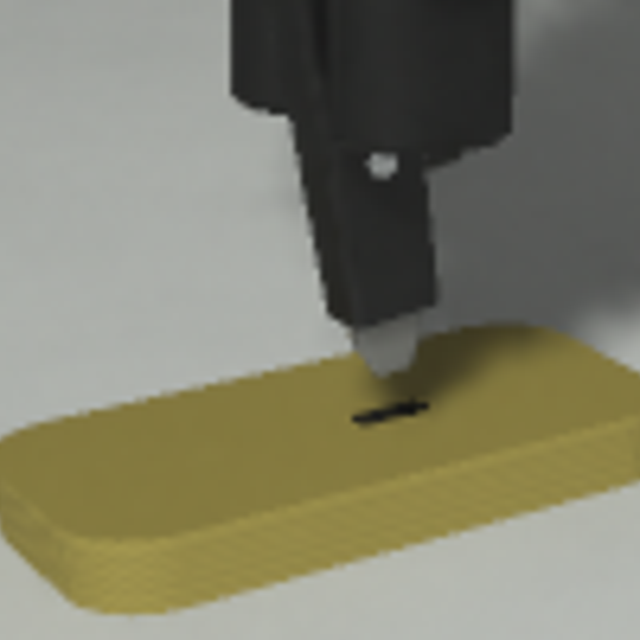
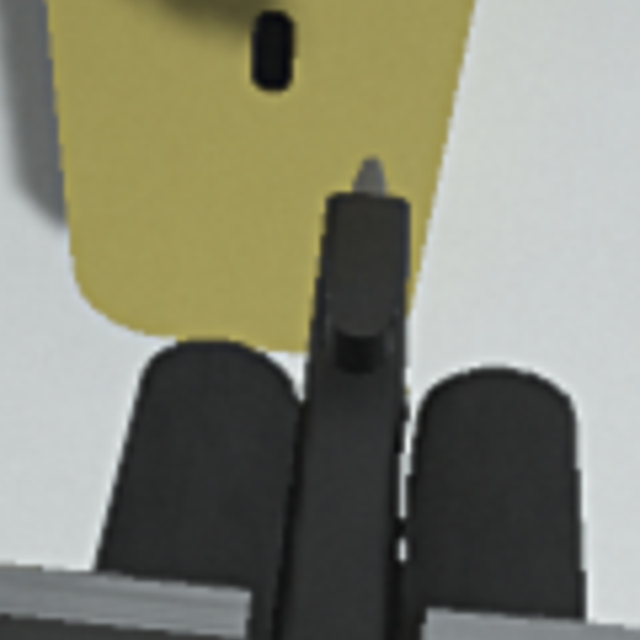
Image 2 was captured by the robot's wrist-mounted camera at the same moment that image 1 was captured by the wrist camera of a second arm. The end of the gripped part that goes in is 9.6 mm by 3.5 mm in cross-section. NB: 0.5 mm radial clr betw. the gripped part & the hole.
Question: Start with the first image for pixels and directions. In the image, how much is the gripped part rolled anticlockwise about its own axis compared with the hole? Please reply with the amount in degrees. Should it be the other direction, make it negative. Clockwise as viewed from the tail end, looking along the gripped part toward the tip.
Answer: 3
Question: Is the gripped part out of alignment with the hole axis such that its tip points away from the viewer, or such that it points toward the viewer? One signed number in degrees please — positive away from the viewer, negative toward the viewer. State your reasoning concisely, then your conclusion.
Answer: If it were straight, the gripped part would be seen about 70° from end-on
It's seen about 67° from end-on
Its tail end leans 70 - 67 = 3° toward the viewer, so its tip points away from the viewer
=> 3
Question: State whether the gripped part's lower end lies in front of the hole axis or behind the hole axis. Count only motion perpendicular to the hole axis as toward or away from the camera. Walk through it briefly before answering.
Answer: The first image: tip at [392, 369], hole at [390, 412]
The second image: tip at [370, 173], hole at [272, 53]
Let g be the gap along the axis, d the offset away from the first image's camera, and s the offset to the right in the first image
s ≈ 0.6 mm
In the first image it looks 5.3 mm out along the axis: 0.93 g + 0.37 d = 5.3
In the second image it looks 11.7 mm across the axis (right is positive): -0.93 d + 0.37 s = 11.7
Solving: g = 10.6 mm, d = -12.3 mm
=> In front
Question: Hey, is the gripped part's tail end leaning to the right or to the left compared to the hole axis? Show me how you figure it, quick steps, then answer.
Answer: Tip at [392, 369]
20 mm back along its center line: [369, 213]
If it were straight, that would be at [381, 209]
The difference has a component of 12.6 px to the left
At about 8.58 px/mm, that's 12.6 / 8.58 = 1.5 mm
Its tail end leans asin(1.5 / 20) = 4° that way, so its tip points to the right
=> Left
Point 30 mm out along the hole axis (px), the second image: [236, 265]
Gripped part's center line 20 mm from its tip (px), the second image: [357, 334]
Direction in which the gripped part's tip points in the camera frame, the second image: [0.07, -0.84, 0.54]
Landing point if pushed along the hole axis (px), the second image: [377, 104]
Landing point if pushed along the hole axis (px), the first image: [397, 449]
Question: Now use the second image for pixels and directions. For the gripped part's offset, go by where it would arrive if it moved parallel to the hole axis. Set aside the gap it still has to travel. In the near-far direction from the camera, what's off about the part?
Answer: It's too far from the camera.
